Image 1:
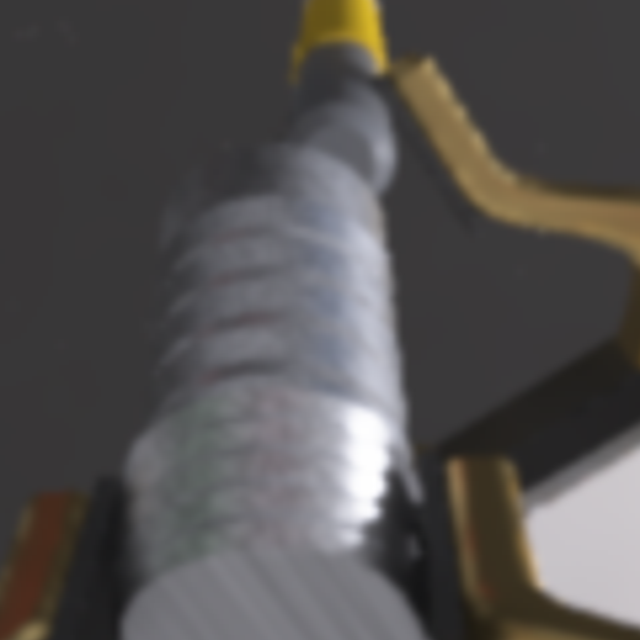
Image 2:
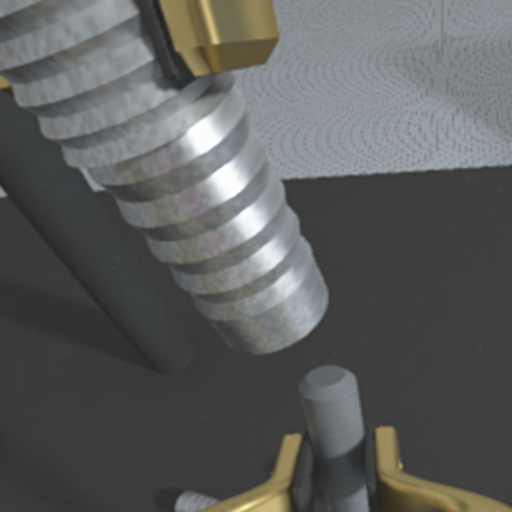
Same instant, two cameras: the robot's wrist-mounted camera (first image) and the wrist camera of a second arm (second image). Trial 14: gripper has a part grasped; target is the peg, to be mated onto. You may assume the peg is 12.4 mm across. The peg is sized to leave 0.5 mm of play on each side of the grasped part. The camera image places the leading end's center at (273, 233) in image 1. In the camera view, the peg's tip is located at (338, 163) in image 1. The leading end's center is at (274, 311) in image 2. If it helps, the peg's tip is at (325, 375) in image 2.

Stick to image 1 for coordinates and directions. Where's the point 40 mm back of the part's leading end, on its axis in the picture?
(275, 545)
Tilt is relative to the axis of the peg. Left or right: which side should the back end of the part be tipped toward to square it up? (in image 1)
Left
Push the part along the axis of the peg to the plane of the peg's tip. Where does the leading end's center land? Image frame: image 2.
(291, 377)
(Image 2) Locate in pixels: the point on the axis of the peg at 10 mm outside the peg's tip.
(317, 332)
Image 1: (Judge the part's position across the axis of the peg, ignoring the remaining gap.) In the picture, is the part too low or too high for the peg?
It's too low in the picture.
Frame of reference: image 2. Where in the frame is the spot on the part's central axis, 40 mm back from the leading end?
(124, 63)
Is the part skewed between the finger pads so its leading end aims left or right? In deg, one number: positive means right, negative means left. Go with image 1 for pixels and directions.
-1
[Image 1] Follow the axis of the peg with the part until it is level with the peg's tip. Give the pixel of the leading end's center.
(279, 194)
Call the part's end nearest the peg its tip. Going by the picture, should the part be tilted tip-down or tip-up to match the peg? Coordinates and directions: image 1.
tip-down
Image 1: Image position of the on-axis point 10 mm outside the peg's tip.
(337, 185)
